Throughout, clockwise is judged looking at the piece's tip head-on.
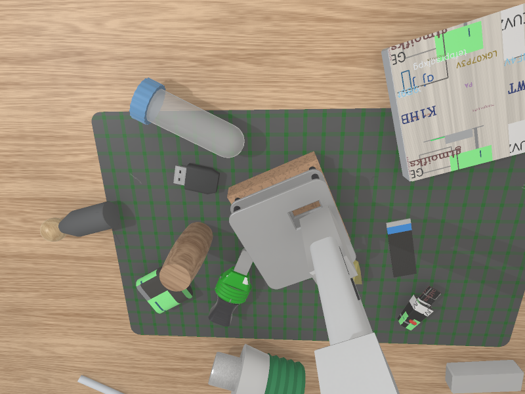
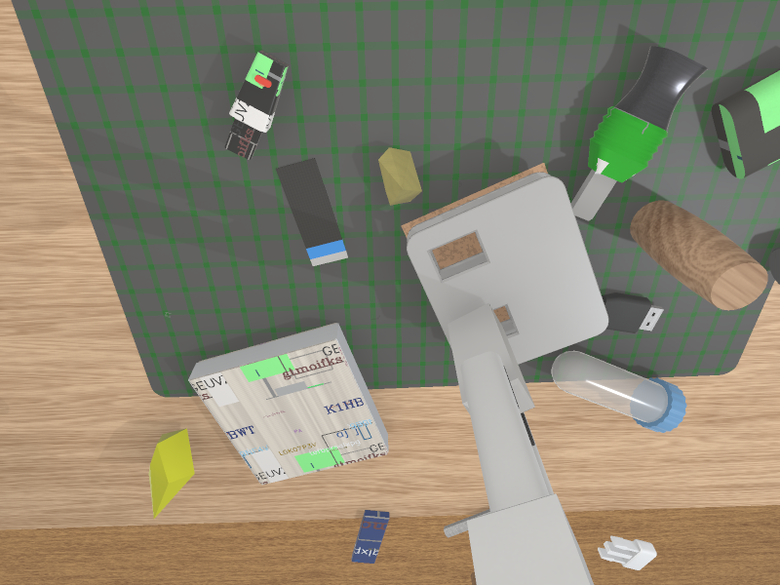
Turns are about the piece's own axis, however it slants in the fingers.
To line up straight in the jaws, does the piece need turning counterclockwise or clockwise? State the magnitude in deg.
6° counterclockwise
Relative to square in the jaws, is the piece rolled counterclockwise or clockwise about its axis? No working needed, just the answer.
clockwise
